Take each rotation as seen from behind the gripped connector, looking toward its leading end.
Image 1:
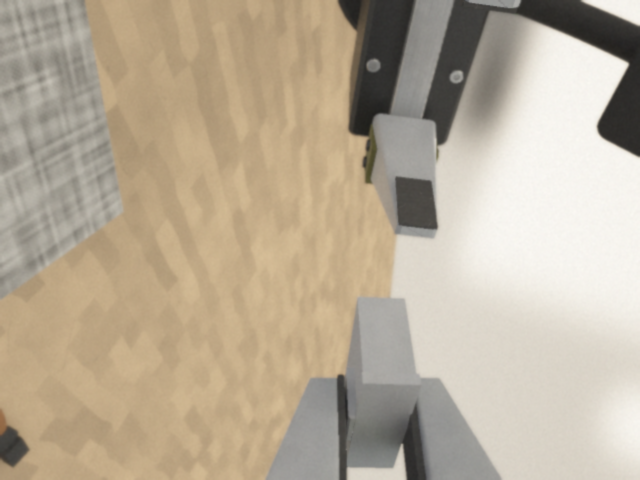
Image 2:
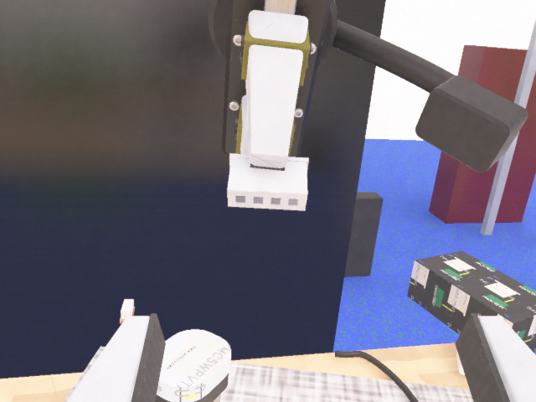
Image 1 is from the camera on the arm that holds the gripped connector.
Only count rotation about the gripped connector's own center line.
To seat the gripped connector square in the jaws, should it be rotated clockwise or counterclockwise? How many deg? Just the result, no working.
4° counterclockwise

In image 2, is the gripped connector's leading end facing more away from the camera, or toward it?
Toward
